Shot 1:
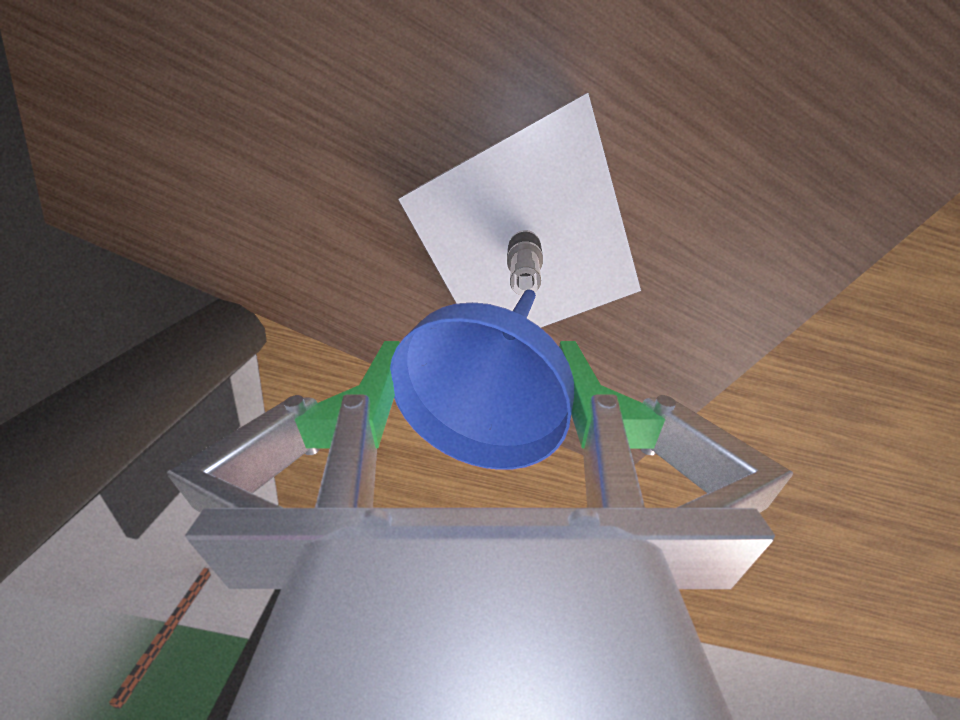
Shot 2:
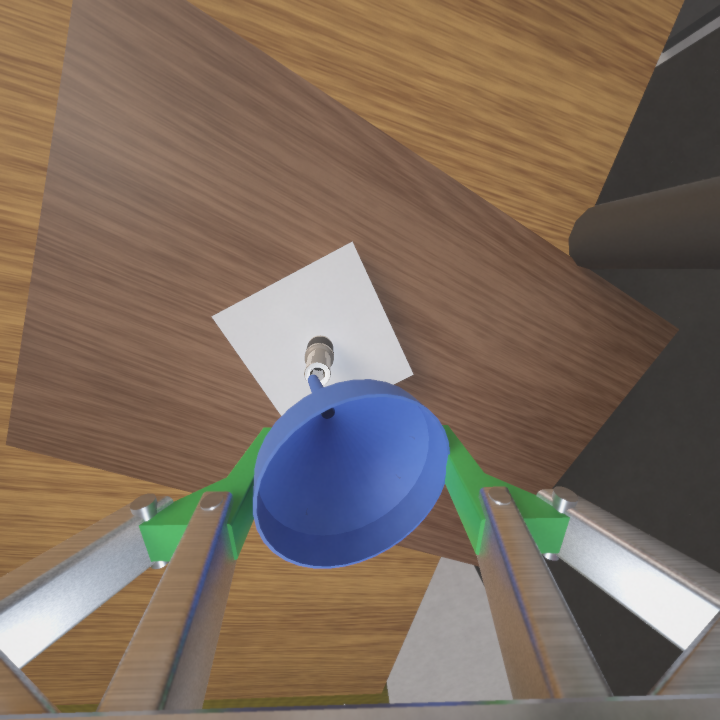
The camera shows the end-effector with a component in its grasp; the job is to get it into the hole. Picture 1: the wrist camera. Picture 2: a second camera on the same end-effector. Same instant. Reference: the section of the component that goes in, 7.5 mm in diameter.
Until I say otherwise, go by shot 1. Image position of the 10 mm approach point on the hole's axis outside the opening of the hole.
(525, 289)

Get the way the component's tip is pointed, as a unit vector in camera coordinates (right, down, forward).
[0.31, -0.53, 0.79]

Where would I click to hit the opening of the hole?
(525, 281)

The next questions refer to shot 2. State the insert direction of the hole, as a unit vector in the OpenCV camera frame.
[-0.11, -0.31, 0.94]

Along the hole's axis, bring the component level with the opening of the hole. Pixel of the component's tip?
(314, 371)

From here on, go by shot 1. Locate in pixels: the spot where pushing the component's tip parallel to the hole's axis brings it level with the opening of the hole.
(528, 285)

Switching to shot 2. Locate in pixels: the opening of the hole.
(317, 374)

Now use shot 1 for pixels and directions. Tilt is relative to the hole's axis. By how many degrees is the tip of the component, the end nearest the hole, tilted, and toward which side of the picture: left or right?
13° to the right

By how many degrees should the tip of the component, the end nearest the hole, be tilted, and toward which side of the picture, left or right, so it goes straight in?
13° to the left

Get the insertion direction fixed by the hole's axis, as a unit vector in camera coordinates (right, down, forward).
[0.09, -0.56, 0.82]

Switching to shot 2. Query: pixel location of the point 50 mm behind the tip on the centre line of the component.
(335, 428)

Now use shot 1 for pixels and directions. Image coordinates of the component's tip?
(529, 295)

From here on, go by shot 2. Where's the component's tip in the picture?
(313, 379)

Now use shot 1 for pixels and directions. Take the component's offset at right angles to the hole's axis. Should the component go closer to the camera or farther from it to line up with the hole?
Closer

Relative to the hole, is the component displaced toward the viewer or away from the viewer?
Away from the viewer

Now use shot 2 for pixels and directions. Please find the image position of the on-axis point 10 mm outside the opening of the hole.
(316, 381)

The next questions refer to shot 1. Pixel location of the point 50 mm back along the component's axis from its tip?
(501, 349)
